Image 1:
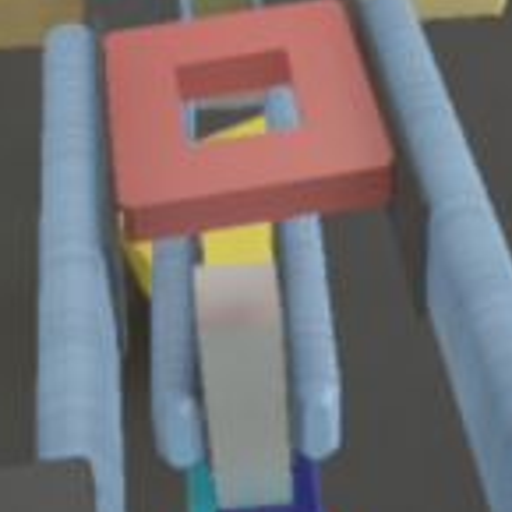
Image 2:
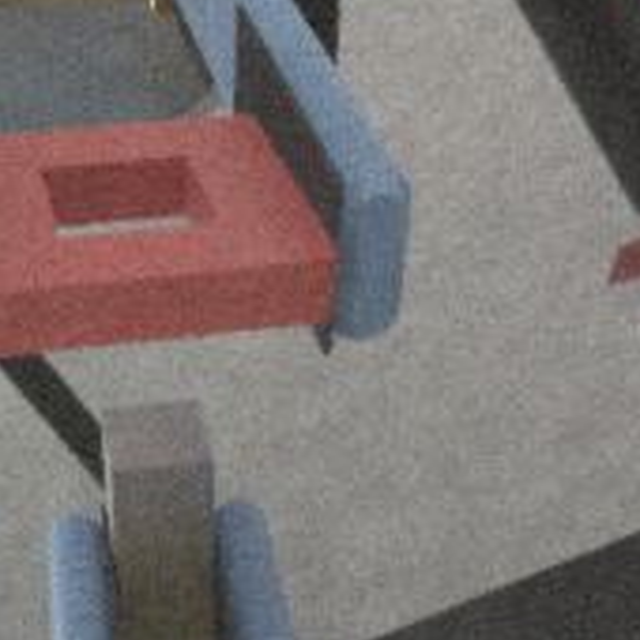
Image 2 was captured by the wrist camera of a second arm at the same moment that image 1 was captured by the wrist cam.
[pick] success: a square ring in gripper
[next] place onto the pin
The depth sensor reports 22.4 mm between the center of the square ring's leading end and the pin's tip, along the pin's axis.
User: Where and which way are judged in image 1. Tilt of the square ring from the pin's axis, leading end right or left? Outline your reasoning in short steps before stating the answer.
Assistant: Leading end at [242, 132]
10 mm back along its center line: [234, 65]
If it were straight, that would be at [237, 62]
The difference has a component of 3.0 px left
At about 9.24 px/mm, that's 3.0 / 9.24 = 0.3 mm
Its tail end leans asin(0.3 / 10) = 2° that way, so its leading end points right
Final answer: Right

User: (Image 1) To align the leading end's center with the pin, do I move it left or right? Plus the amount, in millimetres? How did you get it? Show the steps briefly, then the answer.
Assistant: Leading end at [242, 132], pin at [236, 293]
Gap along the axis ≈ 22.4 mm
Pushed straight on, it lands at [252, 270]
Its miss has a component of 17.9 px right
Scale that way ≈ 8.22 px/mm
Offset = 17.9 / 8.22 = 2.2 mm
Final answer: Left, 2.2 mm

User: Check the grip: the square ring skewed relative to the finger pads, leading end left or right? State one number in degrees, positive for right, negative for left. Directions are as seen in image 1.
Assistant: 2

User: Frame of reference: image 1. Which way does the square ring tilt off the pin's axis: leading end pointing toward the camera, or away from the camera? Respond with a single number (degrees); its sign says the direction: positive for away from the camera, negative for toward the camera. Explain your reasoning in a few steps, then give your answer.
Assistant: If it were straight, the square ring would be seen about 49° from end-on
It's seen about 46° from end-on
Its tail end leans 49 - 46 = 3° toward the camera, so its leading end points away from the camera
Final answer: 3

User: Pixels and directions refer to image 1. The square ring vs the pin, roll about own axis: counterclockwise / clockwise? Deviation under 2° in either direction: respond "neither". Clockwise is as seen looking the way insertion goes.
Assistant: Counterclockwise

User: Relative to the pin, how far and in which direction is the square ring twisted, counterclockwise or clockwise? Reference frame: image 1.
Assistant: It's twisted 4° counterclockwise.

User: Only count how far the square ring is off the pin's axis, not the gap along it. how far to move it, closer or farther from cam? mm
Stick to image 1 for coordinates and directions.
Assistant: closer, 3.5 mm

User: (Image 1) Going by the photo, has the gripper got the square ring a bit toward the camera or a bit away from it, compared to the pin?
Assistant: A bit away from the camera, 3.5 mm.
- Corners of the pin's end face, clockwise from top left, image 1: [193, 266], [273, 259], [281, 322], [197, 329]
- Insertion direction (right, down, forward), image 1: [0.07, 0.82, 0.56]
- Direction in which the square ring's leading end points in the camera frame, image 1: [0.10, 0.79, 0.60]
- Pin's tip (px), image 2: [155, 434]
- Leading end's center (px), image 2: [127, 256]
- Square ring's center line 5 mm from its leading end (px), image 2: [126, 202]
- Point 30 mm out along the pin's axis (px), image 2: [145, 154]
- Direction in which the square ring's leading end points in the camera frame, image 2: [0.02, 0.79, 0.61]
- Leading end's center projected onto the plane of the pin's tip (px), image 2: [137, 458]
